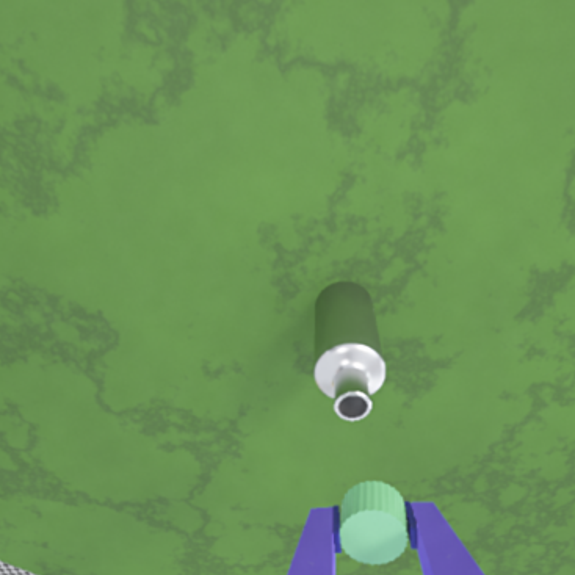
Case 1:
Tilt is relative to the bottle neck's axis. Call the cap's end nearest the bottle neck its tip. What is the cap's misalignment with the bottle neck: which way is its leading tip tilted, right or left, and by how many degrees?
Right, 4 degrees
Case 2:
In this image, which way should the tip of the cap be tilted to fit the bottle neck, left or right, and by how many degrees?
Left, 4 degrees
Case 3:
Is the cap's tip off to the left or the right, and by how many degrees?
The right, 4°
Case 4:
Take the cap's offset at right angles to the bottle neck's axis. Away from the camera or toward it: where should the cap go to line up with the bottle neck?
Toward it
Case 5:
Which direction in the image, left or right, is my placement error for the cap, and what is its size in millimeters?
Right, 3 mm
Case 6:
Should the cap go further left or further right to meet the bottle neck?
left
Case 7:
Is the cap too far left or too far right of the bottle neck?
right
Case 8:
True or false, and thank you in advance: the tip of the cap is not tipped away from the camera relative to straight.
False
